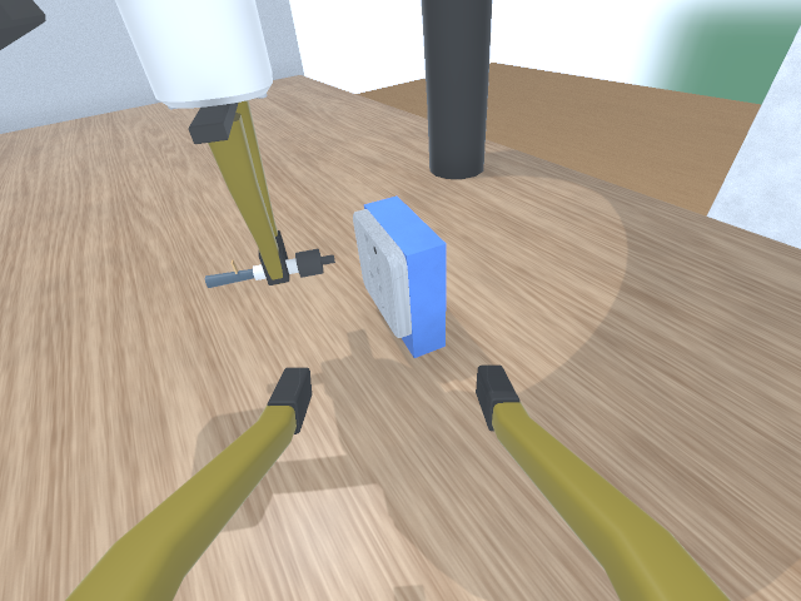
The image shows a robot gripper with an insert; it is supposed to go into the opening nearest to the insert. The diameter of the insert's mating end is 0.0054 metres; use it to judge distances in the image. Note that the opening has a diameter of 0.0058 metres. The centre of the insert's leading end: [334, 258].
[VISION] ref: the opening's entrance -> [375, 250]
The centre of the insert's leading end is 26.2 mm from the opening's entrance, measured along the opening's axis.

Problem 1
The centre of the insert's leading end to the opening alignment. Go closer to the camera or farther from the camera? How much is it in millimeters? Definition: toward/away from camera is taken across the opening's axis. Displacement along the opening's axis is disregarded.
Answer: Unclear from this view: somewhere between 11.0 mm closer and 4.0 mm farther. A closer look or another angle would help.

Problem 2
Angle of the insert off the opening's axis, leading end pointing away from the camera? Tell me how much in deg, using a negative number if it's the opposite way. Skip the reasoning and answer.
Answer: -10

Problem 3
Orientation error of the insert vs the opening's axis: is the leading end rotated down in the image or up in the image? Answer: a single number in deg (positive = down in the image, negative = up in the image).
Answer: 6

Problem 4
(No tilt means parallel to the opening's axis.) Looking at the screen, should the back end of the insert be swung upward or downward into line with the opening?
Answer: downward

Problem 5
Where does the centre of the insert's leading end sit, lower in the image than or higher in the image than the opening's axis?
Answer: higher

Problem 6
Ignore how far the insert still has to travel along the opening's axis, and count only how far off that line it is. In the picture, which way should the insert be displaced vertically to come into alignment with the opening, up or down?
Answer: Down
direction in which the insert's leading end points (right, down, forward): [0.98, -0.19, 0.10]
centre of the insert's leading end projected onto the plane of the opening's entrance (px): [373, 247]
